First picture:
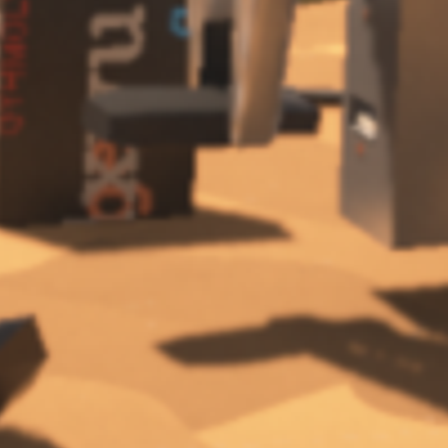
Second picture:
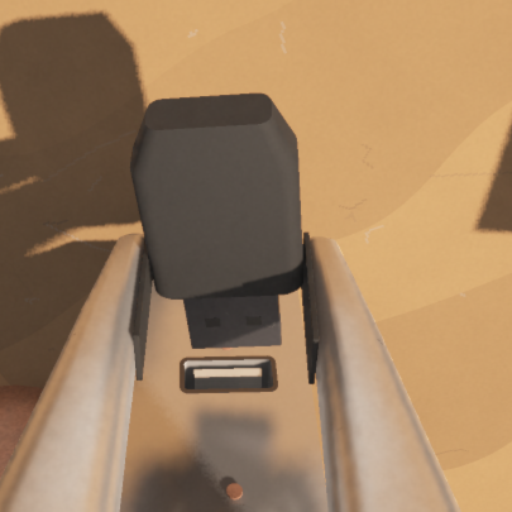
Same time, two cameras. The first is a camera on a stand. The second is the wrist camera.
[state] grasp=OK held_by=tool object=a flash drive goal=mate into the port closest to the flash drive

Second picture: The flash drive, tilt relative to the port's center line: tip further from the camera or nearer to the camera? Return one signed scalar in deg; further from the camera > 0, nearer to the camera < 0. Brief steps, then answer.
If it were straight, the flash drive would be seen about 40° from end-on
It's seen about 37° from end-on
Its rear end leans 40 - 37 = 3° nearer to the camera, so its tip points further from the camera
=> +3

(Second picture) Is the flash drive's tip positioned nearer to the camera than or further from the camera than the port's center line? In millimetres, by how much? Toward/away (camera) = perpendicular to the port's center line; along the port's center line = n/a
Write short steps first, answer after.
The second picture: tip at (236, 334), port at (228, 374)
The first picture: tip at (308, 115), port at (362, 118)
Let g be the gap along the axis, d the offset away from the second picture's camera, and s the offset to the right in the second picture
s ≈ 1.0 mm
In the second picture it looks 5.2 mm out along the axis: 0.62 g + 0.79 d - 0.01 s = 5.2
In the first picture it looks 9.3 mm out along the axis: 0.95 g + 0.09 d + 0.31 s = 9.3
Solving: g = 9.5 mm, d = -0.9 mm
=> 0.9 mm nearer
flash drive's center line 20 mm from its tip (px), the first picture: (200, 117)
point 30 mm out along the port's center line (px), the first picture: (195, 129)
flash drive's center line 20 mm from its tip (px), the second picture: (223, 232)
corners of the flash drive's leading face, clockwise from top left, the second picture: (192, 322), (280, 319), (282, 346), (191, 350)
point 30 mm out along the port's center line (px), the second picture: (230, 216)
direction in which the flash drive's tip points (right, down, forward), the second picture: [0.10, 0.76, 0.65]
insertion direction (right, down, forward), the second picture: [0.01, 0.80, 0.60]
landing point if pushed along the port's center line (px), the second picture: (235, 379)
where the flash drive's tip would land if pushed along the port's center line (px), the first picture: (360, 111)
